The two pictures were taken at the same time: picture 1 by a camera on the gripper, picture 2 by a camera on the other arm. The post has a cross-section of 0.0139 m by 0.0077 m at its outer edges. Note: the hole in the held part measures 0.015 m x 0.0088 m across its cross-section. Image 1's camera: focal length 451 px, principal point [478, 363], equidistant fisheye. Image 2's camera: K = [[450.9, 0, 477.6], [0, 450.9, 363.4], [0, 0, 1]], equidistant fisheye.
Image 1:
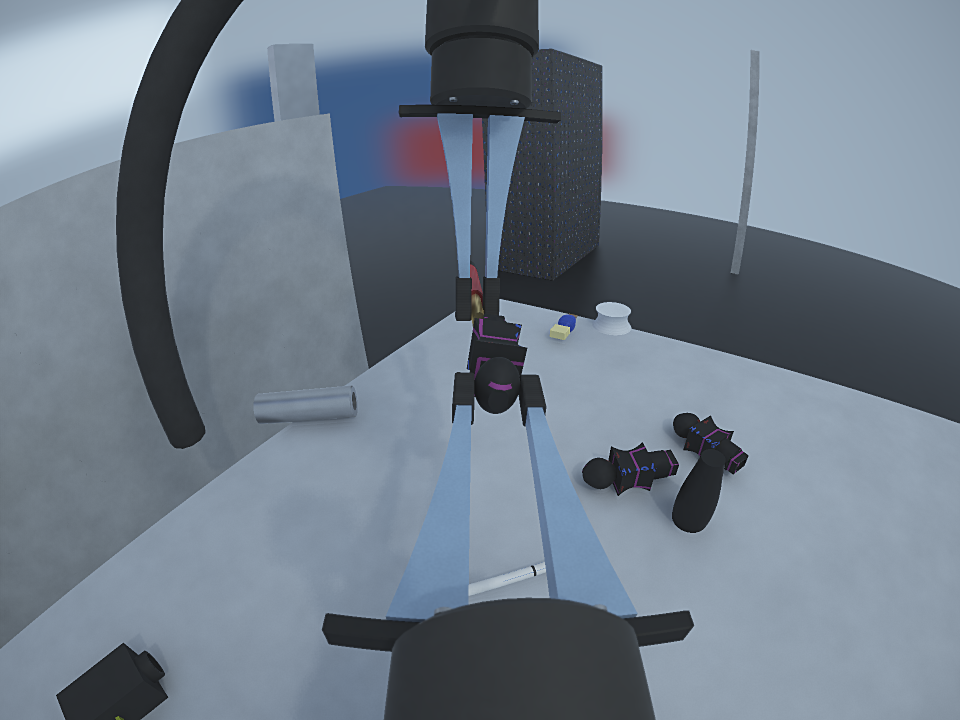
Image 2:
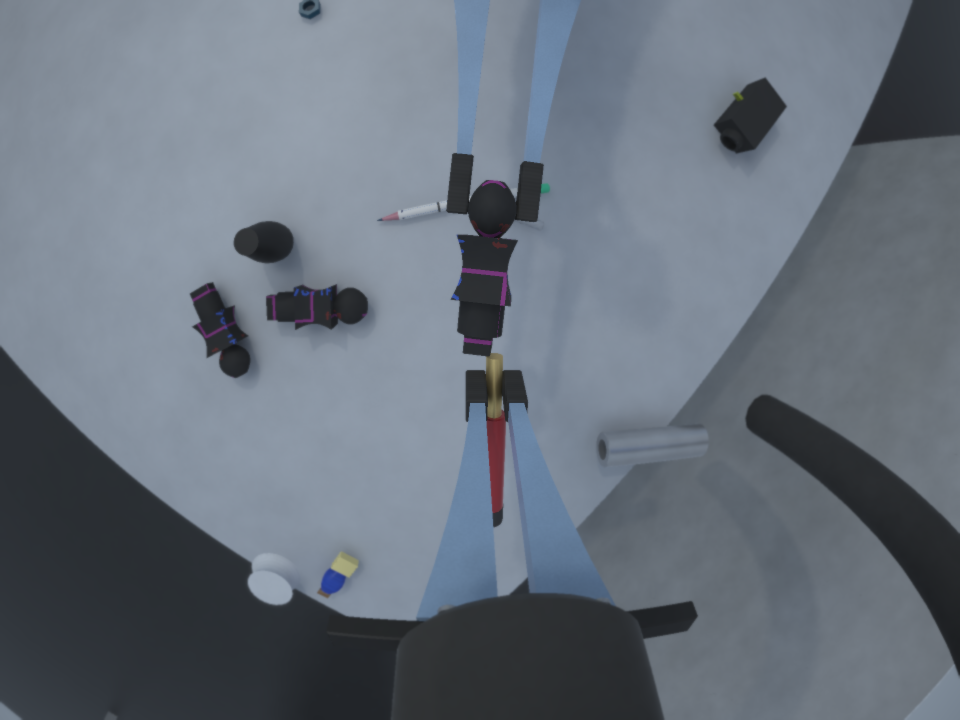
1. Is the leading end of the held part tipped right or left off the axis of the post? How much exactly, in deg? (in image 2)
left, 5°

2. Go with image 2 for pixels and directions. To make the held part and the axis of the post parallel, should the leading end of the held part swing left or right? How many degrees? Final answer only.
right, 5°

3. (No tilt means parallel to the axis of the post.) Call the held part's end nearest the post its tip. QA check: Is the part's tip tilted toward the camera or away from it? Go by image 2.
The tip is tilted 3° away from the camera.

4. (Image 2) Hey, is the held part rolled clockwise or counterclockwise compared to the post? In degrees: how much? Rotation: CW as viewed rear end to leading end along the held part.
clockwise, 6°

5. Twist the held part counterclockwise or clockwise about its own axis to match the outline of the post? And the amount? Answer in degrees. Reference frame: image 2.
counterclockwise, 6°

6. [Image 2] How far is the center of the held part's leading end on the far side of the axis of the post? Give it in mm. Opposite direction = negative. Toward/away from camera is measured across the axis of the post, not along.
3

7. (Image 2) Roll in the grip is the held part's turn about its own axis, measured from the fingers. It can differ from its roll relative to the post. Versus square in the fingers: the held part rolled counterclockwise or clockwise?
clockwise
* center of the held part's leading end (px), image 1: [491, 328]
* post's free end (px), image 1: [479, 322]
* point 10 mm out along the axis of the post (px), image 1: [480, 330]
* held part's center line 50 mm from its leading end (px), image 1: [495, 370]
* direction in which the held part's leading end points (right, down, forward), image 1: [-0.01, -0.48, 0.88]
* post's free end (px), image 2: [494, 356]
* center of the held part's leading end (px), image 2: [477, 350]
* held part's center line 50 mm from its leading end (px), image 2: [489, 240]
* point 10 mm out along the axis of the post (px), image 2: [495, 334]
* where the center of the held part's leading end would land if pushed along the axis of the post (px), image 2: [477, 354]
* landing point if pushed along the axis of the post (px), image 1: [491, 327]

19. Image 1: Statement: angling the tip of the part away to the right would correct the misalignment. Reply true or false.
false

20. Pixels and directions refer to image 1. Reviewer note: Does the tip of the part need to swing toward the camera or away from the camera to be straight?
The tip needs to swing 4° toward the camera.
